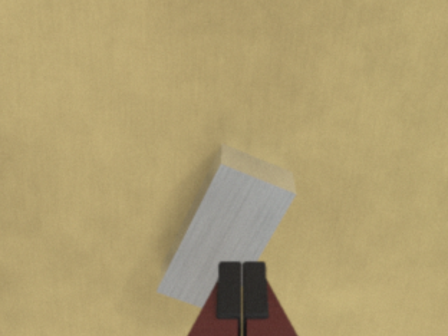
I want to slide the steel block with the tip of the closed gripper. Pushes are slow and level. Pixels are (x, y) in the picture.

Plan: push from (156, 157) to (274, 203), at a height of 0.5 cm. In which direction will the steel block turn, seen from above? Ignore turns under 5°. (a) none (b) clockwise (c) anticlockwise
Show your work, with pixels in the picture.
In the picture, it goes mostly right.
The center of mass is at (223, 232).
The push's line passes above the center of mass.
Pushing right, above the center of mass, turns it clockwise.
Answer: b
